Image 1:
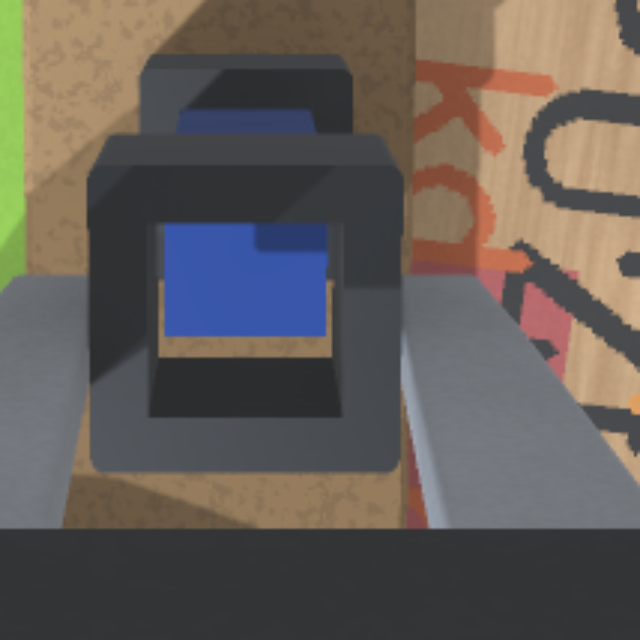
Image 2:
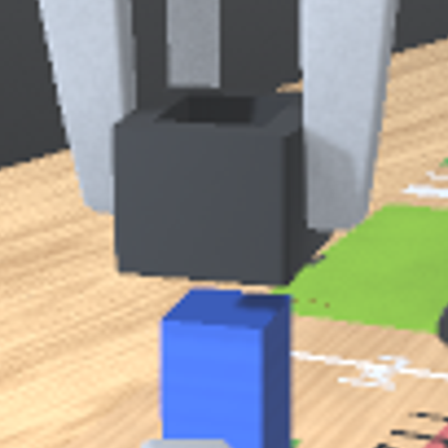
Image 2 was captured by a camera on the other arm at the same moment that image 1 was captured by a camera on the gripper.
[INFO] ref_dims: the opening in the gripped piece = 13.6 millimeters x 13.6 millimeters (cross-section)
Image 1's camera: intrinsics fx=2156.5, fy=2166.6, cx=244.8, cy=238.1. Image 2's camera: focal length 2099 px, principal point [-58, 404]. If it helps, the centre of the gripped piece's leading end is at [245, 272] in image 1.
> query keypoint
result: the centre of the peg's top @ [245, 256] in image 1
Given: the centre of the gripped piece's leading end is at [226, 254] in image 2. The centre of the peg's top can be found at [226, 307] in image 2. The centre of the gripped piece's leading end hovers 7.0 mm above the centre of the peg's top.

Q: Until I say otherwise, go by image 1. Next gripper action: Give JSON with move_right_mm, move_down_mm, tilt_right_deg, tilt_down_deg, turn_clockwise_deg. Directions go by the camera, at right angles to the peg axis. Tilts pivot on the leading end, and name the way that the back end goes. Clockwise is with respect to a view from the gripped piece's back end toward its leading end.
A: {"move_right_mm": 0.0, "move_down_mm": 0.0, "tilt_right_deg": 0, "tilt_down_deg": 0, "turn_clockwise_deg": 0}
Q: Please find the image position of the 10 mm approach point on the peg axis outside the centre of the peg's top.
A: [245, 279]
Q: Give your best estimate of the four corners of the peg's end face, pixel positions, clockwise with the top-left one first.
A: [164, 175], [327, 175], [325, 336], [164, 335]
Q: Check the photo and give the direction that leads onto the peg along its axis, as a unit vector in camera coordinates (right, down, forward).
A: [0.00, -0.17, 0.99]
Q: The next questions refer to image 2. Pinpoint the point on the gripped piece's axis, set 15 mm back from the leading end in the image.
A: [225, 136]
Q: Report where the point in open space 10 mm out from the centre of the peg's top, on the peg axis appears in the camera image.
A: [226, 230]
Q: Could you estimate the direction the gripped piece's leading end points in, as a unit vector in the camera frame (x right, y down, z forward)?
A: [0.06, 0.93, 0.37]
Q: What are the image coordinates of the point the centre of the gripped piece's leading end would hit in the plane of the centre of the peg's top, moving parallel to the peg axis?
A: [226, 307]
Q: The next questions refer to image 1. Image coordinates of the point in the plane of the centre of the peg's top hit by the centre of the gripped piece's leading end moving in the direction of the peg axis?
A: [245, 256]
